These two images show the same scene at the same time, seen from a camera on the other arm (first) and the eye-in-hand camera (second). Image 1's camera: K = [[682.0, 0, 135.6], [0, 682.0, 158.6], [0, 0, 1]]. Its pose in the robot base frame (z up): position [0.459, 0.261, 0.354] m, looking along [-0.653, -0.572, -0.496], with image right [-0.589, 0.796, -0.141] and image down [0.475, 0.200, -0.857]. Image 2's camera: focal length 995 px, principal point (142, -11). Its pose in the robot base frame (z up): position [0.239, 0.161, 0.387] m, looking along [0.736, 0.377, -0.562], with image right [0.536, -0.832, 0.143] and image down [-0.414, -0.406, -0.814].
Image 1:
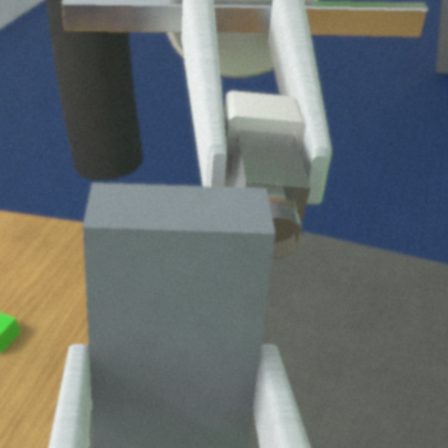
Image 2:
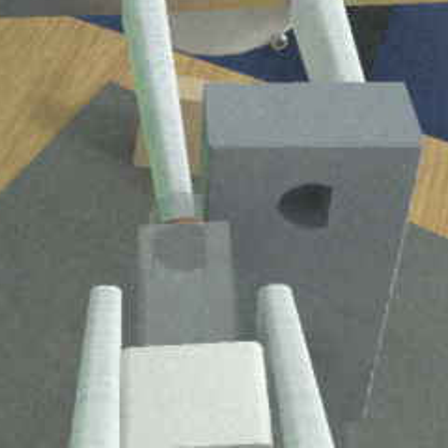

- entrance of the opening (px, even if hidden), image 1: (175, 241)
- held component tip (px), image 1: (276, 238)
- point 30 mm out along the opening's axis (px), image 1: (176, 169)
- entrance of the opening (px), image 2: (310, 207)
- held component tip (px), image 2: (183, 214)
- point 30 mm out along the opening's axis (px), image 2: (339, 359)
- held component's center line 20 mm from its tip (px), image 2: (188, 312)
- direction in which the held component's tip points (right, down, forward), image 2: [-0.01, -0.57, 0.82]
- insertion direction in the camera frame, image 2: [-0.01, -0.57, 0.82]
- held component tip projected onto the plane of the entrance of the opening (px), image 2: (183, 206)
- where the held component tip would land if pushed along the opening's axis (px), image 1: (277, 243)

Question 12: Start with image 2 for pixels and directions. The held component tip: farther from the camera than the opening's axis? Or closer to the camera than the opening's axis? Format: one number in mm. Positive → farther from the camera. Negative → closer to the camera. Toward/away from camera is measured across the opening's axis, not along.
-3.7

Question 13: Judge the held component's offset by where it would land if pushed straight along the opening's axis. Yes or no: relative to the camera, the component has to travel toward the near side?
No

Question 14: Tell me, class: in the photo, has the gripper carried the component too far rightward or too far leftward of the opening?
It has carried it too far leftward.

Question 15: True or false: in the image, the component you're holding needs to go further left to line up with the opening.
False

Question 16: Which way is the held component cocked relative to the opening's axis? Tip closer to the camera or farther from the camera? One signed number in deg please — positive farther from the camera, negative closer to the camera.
0
